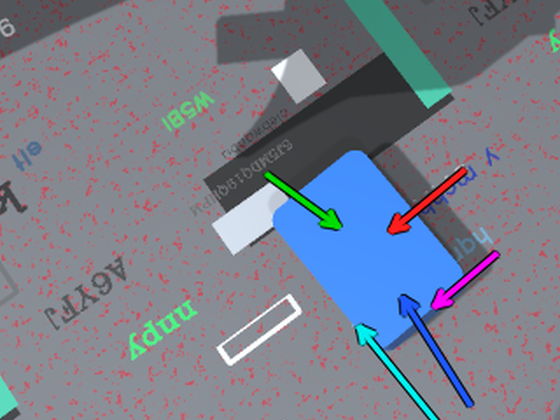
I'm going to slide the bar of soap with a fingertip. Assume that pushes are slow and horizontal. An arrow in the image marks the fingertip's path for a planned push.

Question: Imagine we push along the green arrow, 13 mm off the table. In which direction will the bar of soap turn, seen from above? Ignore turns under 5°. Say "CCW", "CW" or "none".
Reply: none
